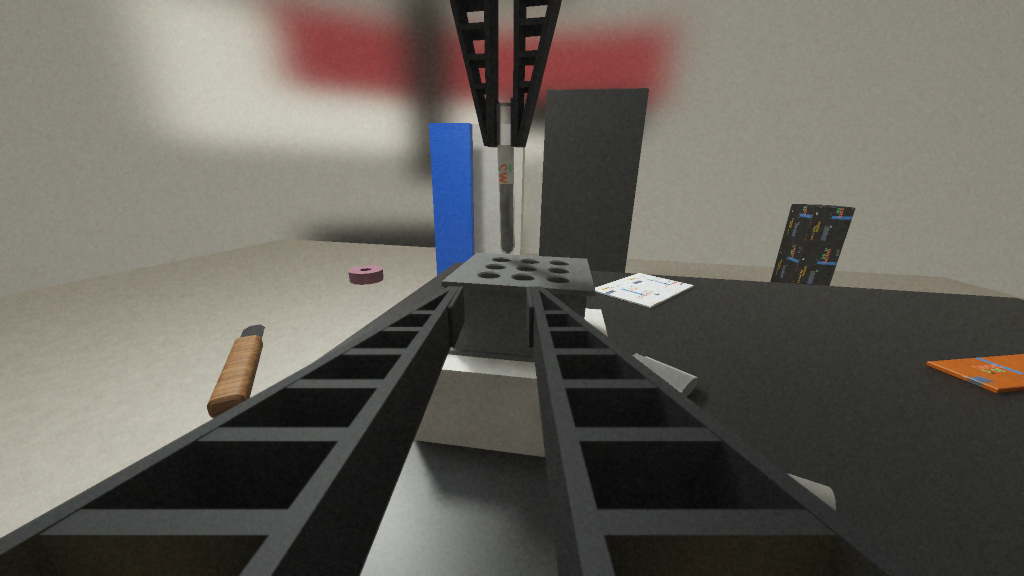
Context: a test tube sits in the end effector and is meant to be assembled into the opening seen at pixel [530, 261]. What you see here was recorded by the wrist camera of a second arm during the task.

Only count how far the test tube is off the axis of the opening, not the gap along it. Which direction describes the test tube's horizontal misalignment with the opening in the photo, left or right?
Left

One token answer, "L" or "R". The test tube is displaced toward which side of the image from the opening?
L

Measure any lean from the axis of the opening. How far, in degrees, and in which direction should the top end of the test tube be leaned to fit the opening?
2° to the right
